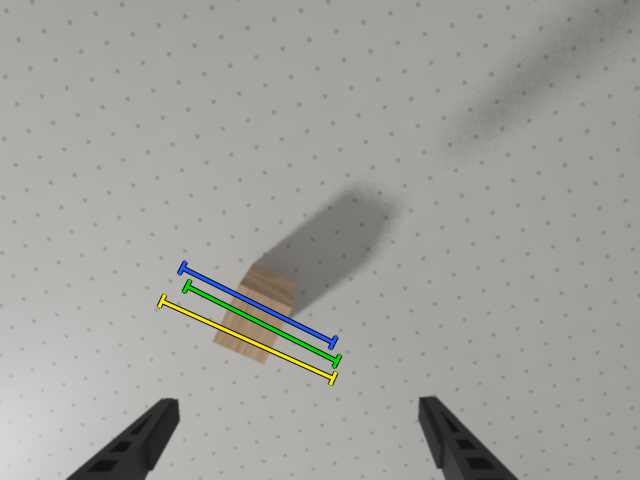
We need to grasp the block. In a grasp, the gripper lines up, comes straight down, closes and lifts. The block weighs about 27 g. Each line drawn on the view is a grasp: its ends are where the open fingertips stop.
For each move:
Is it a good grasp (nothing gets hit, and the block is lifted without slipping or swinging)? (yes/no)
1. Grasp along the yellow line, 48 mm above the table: no
